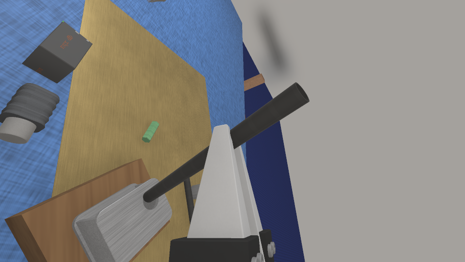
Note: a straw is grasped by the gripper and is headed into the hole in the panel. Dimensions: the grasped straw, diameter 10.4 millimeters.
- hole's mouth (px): (151,199)
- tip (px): (148,196)
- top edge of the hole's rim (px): (150,190)
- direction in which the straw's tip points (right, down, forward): [-0.67, 0.48, 0.56]
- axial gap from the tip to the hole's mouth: 0.18 cm
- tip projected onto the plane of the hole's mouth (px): (147,196)
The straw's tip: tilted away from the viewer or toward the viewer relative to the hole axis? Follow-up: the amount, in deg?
15° away
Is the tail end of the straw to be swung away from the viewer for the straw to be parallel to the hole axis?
yes
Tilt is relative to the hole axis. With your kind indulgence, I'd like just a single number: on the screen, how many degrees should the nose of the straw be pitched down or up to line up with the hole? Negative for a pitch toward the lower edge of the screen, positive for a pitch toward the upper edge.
+11°
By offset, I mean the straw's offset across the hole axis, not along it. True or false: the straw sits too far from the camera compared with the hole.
False
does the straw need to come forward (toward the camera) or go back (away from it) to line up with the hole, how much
back, 3.6 mm
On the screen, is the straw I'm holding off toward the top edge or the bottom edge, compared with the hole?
top
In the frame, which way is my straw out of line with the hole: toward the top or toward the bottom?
top
